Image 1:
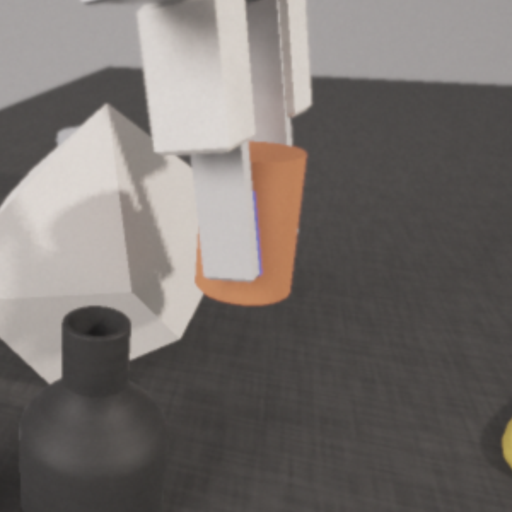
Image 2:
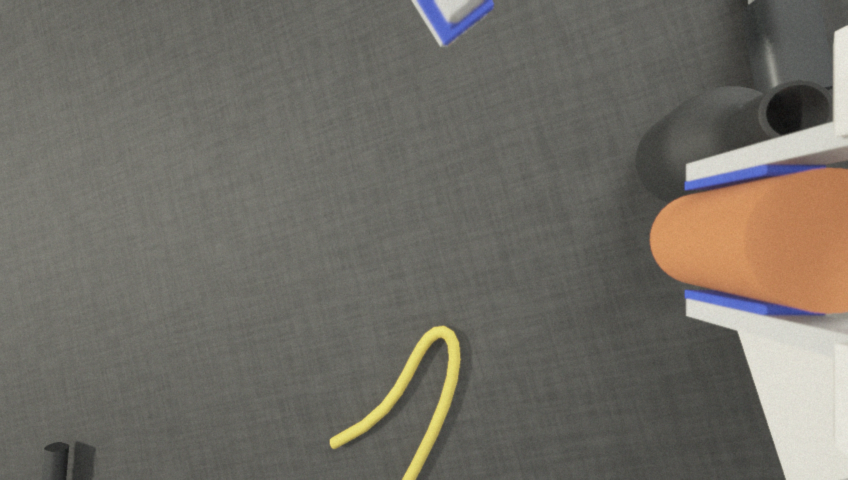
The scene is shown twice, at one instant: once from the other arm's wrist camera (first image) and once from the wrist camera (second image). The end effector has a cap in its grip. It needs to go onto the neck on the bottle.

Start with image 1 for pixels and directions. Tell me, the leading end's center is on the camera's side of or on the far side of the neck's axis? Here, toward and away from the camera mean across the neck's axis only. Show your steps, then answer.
Image 1: leading end at (241, 285), neck at (96, 321)
Image 2: leading end at (699, 239), neck at (797, 111)
Let g be the gap along the axis, d the offset away from image 1's camera, and s the offset to the right in image 1
s ≈ 30.8 mm
In image 1 it looks 9.3 mm out along the axis: 0.87 g + 0.49 d - 0.07 s = 9.3
In image 2 it looks 18.2 mm across the axis (down is positive): 1.0 d = 18.2
Solving: g = 2.9 mm, d = 18.2 mm
Answer: far side

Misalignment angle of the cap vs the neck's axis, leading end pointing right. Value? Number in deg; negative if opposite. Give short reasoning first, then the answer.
Leading end at (241, 285)
30 mm back along its center line: (252, 156)
If it were straight, that would be at (257, 157)
The difference has a component of 3.9 px left
At about 4.87 px/mm, that's 3.9 / 4.87 = 0.8 mm
Its back end leans asin(0.8 / 30) = 2° that way, so its leading end points right
Answer: +2

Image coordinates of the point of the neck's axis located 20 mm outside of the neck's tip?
(99, 233)

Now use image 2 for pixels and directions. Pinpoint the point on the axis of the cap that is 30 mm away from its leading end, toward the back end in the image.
(818, 240)

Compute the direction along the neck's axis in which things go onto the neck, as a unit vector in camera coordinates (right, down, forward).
[0.20, 0.00, 0.98]

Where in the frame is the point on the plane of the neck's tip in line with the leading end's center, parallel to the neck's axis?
(692, 239)

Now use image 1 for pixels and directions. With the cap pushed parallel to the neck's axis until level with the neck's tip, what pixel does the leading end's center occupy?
(240, 296)
